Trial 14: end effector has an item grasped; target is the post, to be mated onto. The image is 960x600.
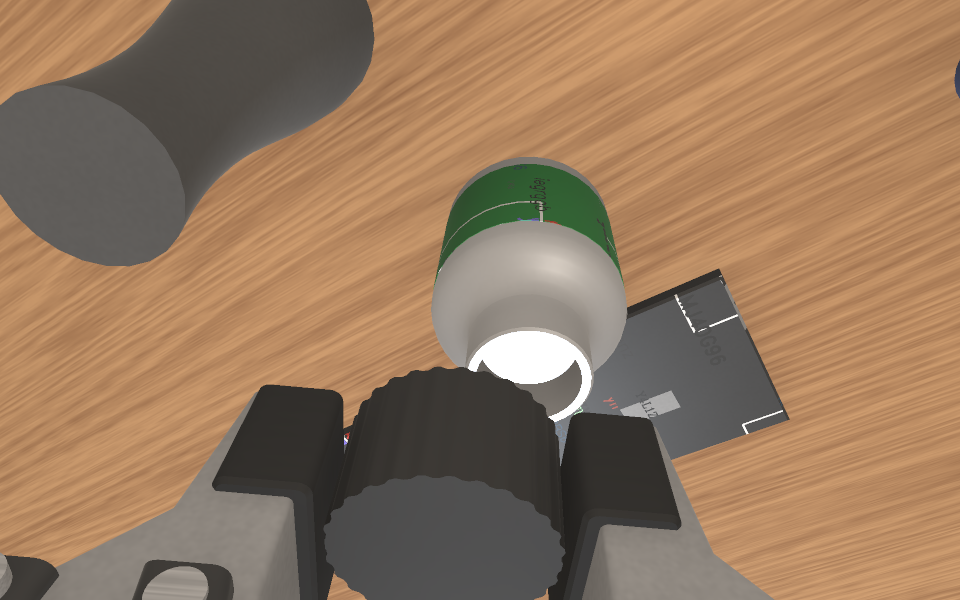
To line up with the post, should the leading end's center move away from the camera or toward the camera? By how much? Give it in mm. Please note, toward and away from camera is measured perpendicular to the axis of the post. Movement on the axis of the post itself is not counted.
Away, 7.1 mm
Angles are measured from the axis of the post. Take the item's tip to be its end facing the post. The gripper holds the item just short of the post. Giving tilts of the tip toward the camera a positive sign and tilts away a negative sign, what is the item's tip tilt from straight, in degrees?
+2°
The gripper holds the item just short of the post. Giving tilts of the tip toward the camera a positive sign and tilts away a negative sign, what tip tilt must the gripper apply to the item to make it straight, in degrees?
-2°
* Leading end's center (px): (454, 444)
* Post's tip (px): (528, 380)
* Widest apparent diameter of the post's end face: 124 px
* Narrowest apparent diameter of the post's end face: 94 px
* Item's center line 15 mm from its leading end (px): (443, 548)
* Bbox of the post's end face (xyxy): [467, 330, 591, 425]
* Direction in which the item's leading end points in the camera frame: [0.05, -0.58, 0.81]
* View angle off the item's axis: 48°
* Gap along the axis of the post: 21.3 mm
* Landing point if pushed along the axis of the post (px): (466, 341)
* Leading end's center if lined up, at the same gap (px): (529, 486)
